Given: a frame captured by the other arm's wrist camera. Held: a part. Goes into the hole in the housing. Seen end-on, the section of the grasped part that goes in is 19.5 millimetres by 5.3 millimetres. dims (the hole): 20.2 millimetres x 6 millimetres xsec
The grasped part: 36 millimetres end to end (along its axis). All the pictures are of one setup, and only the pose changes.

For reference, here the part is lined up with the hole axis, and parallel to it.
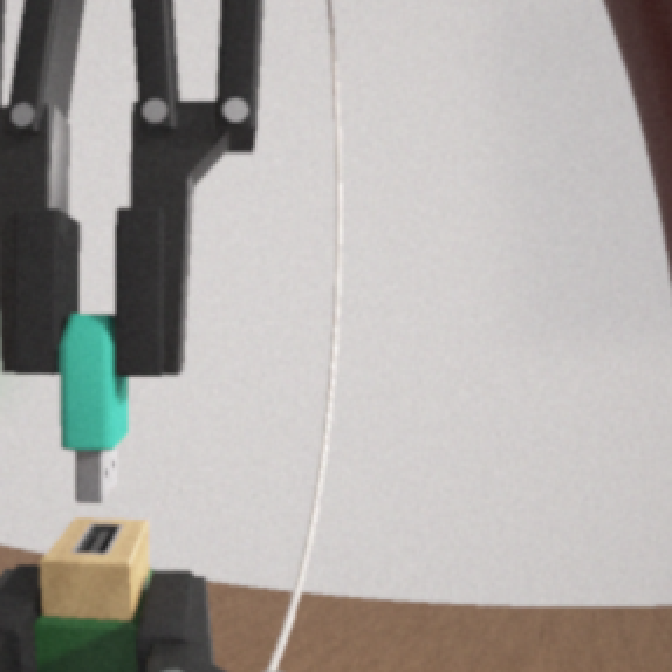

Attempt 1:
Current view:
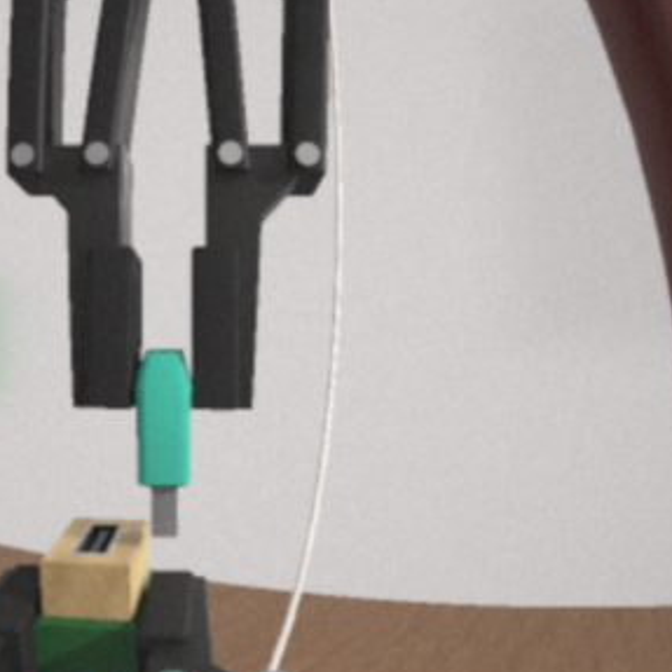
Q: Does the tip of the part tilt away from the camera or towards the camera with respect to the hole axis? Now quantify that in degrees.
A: 0 degrees
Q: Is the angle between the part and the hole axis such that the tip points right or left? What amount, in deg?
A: 0 degrees
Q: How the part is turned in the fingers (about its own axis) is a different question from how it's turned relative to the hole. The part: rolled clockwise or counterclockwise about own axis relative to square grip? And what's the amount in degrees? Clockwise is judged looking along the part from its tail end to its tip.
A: 2 degrees counterclockwise
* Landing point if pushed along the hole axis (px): (165, 535)
